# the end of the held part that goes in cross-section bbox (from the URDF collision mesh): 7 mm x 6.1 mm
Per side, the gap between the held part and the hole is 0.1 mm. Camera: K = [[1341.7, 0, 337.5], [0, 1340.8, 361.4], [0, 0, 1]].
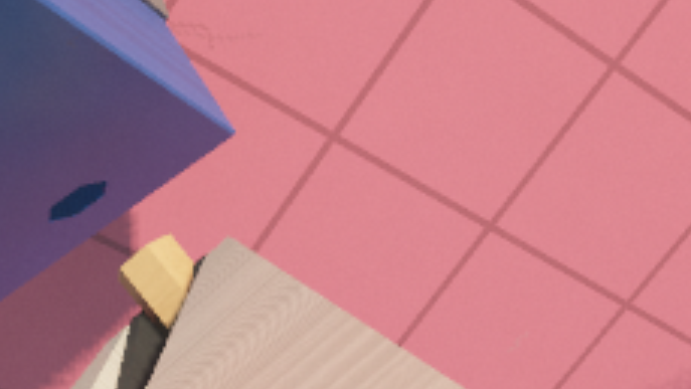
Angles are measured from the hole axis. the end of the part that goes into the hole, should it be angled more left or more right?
right

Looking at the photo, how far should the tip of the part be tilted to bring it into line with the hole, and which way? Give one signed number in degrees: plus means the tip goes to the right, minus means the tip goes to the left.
7°

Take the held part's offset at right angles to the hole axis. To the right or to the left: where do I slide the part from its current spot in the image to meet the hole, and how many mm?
To the left, 3 mm

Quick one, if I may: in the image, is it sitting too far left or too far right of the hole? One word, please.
right

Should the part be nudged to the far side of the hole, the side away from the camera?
Yes

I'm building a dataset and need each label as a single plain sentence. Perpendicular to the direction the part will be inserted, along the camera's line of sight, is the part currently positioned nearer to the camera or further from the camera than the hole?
It is positioned nearer to the camera.
